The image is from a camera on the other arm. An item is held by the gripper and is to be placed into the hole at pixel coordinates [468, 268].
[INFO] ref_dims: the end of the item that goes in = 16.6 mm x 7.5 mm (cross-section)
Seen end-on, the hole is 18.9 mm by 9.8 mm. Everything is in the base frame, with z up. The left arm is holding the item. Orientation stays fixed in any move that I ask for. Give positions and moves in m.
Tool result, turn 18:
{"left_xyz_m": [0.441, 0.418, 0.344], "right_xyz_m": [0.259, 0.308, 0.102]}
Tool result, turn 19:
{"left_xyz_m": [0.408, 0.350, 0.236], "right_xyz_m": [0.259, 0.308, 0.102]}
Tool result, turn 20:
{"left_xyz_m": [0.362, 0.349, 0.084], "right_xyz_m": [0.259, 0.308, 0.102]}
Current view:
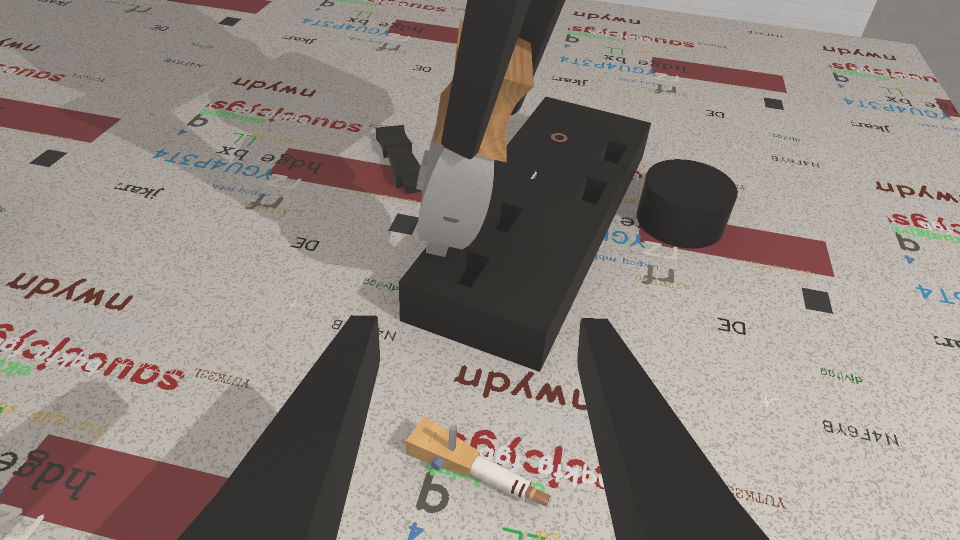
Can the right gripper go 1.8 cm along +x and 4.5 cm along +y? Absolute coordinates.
[0.277, 0.353, 0.102]
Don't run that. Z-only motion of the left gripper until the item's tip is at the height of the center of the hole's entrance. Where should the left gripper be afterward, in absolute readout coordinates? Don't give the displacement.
[0.362, 0.349, 0.078]
